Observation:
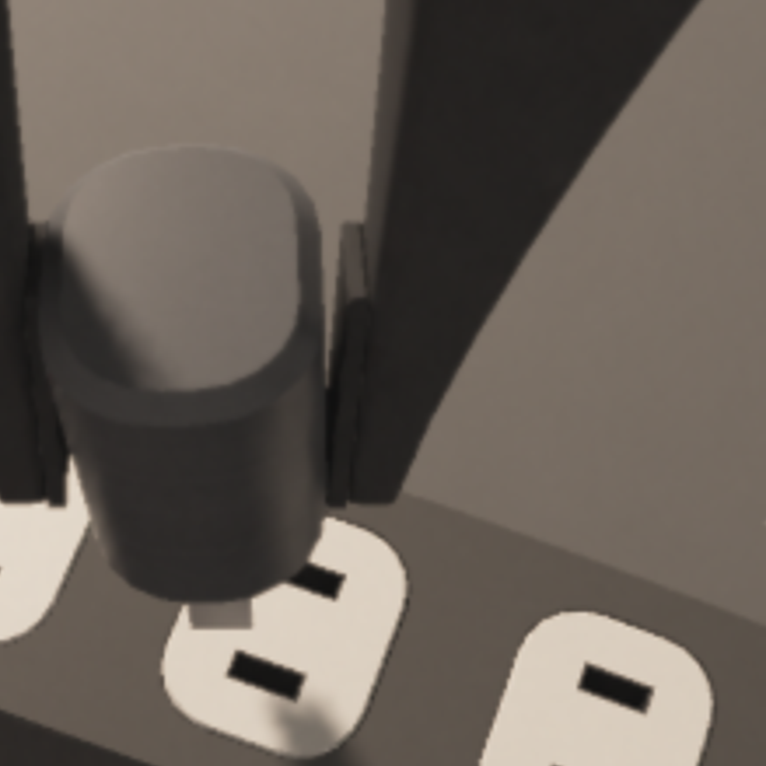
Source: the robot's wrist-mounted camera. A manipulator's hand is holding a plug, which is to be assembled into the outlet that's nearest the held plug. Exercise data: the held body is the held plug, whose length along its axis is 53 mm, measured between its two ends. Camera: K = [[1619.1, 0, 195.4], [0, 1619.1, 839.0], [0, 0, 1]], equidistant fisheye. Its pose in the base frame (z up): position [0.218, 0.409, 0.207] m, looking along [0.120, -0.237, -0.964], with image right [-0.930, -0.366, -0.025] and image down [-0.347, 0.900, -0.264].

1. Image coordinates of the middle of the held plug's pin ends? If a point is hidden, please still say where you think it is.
x=222, y=568

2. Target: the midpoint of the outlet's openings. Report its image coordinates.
x=286, y=625

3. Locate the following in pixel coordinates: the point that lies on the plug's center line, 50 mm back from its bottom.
x=181, y=282

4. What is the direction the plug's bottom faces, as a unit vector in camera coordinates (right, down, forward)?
[0.08, 0.28, 0.96]

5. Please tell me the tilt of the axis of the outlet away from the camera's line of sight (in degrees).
23 degrees

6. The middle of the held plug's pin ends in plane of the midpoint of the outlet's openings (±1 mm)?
No

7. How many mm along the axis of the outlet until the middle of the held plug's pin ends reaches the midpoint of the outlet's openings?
11.9 mm

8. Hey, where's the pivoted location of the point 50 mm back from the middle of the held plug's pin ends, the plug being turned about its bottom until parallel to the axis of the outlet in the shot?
x=214, y=290

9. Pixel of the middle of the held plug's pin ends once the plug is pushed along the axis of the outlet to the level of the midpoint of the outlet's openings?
x=223, y=613

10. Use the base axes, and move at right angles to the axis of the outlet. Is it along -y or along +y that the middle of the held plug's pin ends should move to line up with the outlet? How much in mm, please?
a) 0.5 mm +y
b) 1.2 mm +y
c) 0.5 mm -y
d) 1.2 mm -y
d

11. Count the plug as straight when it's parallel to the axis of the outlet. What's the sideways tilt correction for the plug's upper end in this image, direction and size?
Right, 3°

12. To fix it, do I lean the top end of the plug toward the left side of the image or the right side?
Right side

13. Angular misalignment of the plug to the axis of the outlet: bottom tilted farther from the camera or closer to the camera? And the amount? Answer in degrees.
Closer, 1 degree

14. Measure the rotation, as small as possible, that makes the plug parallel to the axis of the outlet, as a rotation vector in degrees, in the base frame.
[0, -3, 0]

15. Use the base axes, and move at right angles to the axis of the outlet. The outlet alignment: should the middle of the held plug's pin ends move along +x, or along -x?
-x

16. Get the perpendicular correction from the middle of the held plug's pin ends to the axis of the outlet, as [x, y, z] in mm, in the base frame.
[-7.0, -1.2, 0.0]

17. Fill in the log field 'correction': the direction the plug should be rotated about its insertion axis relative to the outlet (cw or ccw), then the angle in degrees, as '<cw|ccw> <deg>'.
cw 21

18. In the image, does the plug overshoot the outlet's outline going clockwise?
No.

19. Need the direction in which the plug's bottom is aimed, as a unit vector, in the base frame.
[-0.05, 0.00, -1.00]

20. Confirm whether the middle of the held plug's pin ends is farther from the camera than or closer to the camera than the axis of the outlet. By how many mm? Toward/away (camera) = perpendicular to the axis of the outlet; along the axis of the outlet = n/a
Farther, 1.2 mm

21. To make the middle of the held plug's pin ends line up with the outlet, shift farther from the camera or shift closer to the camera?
Closer
